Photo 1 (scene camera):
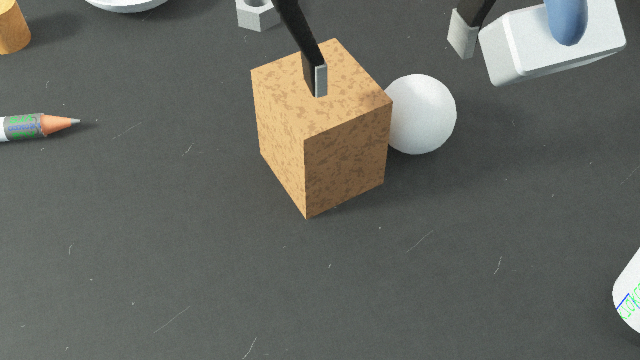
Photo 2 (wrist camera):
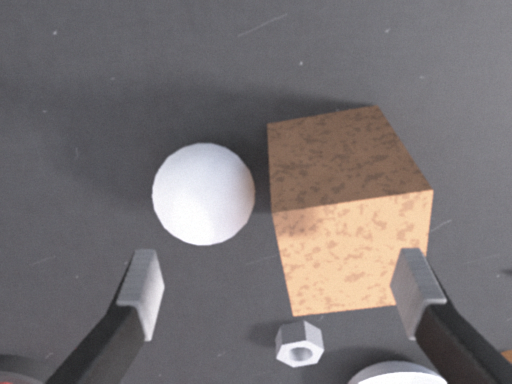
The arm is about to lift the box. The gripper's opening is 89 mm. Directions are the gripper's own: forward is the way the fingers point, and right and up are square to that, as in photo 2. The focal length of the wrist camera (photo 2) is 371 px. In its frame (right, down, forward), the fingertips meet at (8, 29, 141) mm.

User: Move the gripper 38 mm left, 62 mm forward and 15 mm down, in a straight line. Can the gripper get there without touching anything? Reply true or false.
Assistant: false

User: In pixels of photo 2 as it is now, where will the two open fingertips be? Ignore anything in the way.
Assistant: (118, 201) and (283, 200)

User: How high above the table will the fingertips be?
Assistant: 47 mm

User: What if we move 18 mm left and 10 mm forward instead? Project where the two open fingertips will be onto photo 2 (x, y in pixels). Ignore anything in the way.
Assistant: (121, 250) and (342, 248)

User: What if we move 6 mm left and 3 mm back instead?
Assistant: (143, 275) and (381, 273)

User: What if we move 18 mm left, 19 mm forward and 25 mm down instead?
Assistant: (138, 275) and (331, 274)

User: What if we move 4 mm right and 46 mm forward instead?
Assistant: (187, 196) and (372, 195)

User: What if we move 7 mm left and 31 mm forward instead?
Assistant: (158, 217) and (357, 215)

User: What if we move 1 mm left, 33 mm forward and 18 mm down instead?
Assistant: (178, 243) and (363, 242)

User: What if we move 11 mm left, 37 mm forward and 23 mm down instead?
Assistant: (162, 244) and (340, 243)
